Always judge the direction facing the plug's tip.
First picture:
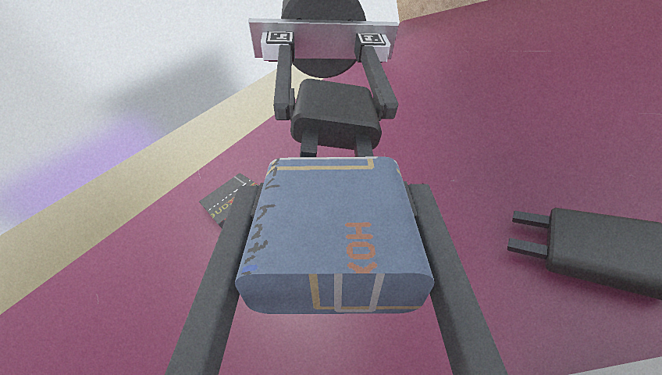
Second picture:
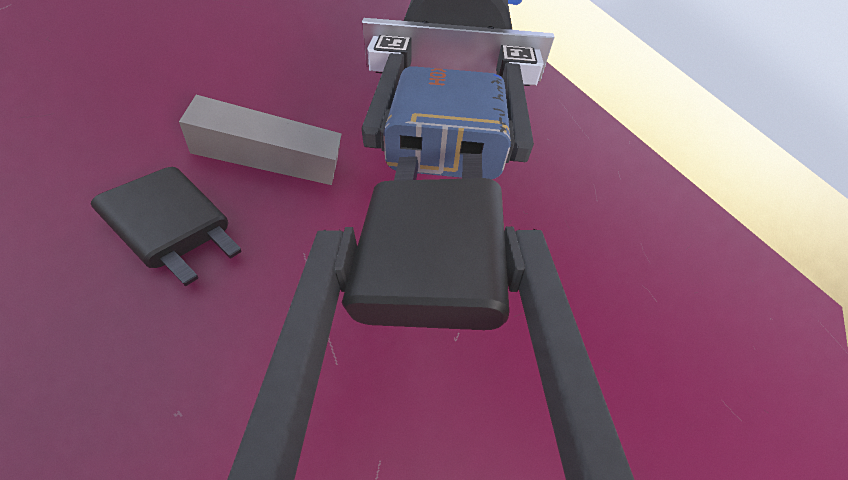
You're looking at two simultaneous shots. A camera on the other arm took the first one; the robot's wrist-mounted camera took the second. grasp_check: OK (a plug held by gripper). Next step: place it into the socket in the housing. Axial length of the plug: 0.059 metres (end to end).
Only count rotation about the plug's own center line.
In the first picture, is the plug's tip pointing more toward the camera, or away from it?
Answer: Toward
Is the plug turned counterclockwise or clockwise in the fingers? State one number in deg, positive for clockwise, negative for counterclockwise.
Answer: 7
